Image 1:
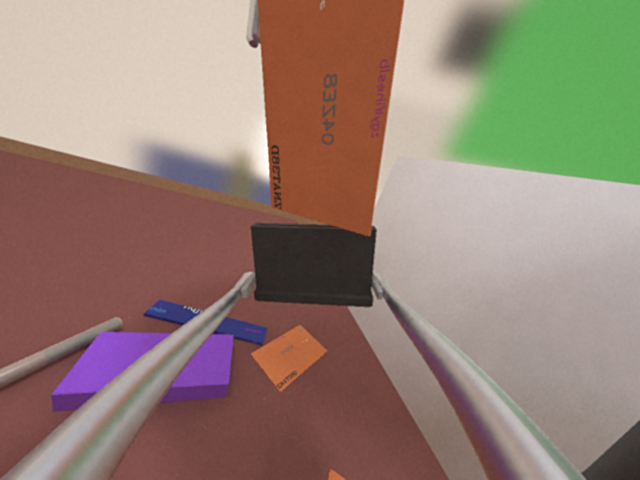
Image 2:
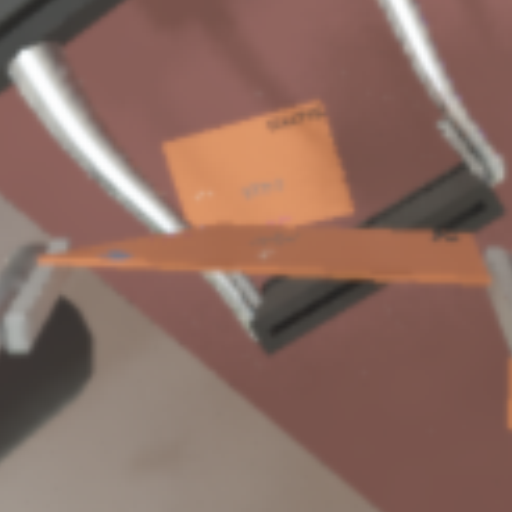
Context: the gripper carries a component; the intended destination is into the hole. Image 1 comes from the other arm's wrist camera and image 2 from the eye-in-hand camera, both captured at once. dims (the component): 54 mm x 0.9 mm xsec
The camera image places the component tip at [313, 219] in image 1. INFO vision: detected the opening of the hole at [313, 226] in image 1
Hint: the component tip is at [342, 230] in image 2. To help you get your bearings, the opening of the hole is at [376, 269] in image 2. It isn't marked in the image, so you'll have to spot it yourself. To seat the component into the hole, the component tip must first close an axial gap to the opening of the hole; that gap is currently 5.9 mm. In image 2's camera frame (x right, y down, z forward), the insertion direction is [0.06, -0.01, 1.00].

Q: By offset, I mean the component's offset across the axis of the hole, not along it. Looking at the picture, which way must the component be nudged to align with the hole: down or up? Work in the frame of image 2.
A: Down
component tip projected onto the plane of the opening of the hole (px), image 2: [342, 226]
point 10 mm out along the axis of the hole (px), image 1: [313, 206]
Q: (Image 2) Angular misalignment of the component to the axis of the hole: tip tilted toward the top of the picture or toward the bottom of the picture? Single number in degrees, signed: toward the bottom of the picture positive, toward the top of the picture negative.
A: 5
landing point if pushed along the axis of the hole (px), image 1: [313, 232]
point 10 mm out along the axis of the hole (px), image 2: [377, 278]
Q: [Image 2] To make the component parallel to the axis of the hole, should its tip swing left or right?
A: left
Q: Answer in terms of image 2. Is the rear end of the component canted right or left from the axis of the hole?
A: left
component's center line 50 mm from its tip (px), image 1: [315, 79]
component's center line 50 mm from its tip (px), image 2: [304, 247]
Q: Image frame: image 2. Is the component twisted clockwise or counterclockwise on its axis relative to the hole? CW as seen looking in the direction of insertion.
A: clockwise
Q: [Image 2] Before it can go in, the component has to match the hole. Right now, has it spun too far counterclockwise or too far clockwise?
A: clockwise
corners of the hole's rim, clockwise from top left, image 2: [268, 328], [481, 200], [486, 209], [273, 336]
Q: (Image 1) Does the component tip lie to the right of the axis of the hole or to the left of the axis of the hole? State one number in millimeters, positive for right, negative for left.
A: 0.0
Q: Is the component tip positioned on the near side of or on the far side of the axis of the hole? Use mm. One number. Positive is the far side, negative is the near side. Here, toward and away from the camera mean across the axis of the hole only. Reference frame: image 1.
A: -12.0
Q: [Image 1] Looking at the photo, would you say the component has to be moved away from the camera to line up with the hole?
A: Yes
